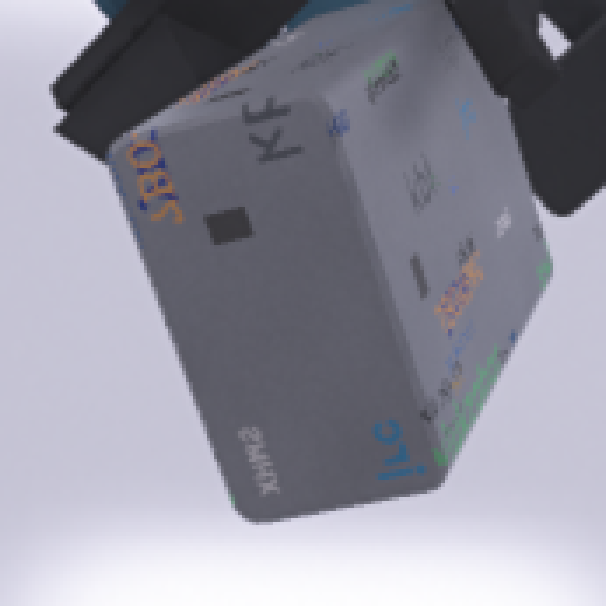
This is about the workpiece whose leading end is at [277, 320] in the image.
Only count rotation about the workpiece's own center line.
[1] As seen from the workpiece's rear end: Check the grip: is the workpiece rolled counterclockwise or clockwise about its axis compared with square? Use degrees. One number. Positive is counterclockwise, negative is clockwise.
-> 27
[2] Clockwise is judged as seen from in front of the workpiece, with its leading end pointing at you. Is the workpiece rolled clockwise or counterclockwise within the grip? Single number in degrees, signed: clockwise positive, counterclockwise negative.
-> 27
